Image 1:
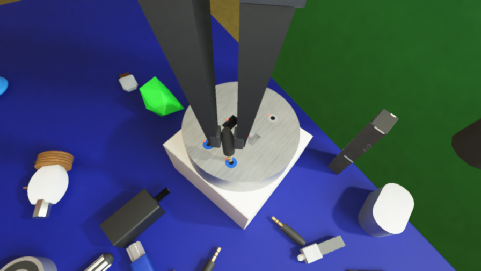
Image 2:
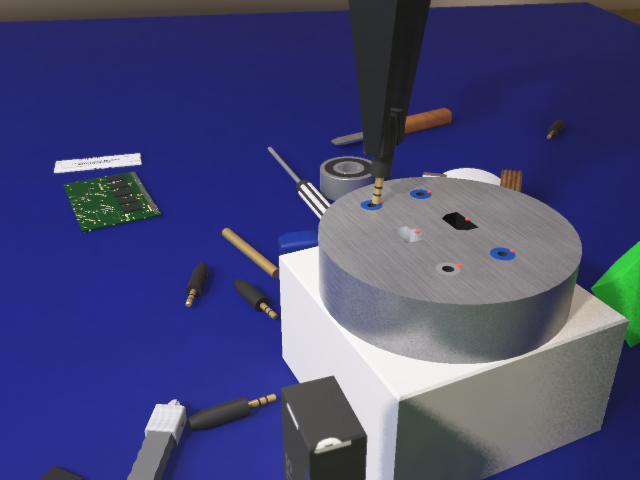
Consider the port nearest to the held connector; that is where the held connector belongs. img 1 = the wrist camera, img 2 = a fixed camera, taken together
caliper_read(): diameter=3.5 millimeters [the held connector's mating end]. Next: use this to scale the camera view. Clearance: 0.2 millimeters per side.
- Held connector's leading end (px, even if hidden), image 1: [230, 160]
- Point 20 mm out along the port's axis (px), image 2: [373, 163]
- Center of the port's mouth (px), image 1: [231, 162]
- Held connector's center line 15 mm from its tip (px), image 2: [380, 172]

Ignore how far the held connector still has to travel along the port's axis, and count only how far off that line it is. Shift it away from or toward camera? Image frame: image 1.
Toward

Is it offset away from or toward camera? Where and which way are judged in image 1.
Away
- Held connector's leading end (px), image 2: [375, 203]

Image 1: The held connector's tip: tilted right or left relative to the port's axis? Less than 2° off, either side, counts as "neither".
Right

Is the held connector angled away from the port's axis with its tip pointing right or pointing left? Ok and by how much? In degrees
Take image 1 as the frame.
Right, 4.4°
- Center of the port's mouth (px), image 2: [371, 205]
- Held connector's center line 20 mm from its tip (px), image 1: [228, 147]

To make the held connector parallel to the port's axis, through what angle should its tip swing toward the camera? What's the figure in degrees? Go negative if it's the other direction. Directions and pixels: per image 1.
-4.7

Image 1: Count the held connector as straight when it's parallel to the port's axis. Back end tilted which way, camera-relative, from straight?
Away from the camera.
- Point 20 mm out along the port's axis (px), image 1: [231, 151]
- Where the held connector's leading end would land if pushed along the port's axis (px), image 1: [230, 160]
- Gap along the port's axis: 0.7 mm
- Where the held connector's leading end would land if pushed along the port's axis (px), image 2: [375, 205]
